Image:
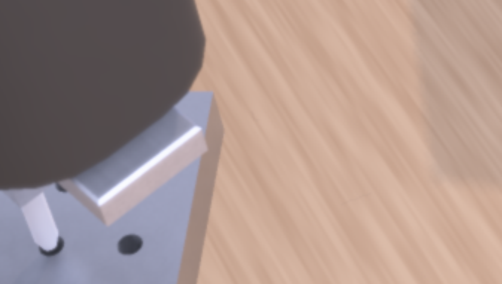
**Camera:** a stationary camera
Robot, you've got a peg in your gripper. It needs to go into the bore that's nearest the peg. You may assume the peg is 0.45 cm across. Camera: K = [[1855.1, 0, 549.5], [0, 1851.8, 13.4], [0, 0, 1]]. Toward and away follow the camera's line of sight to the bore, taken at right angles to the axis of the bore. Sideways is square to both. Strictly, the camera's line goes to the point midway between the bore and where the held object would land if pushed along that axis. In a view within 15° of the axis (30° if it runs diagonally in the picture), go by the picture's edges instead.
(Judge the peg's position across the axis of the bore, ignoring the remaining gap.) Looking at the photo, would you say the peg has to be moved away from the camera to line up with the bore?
Yes
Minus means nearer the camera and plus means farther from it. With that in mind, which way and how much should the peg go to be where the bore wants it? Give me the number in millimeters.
+0.7 mm
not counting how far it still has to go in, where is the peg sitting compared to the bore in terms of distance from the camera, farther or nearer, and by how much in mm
nearer, 0.7 mm
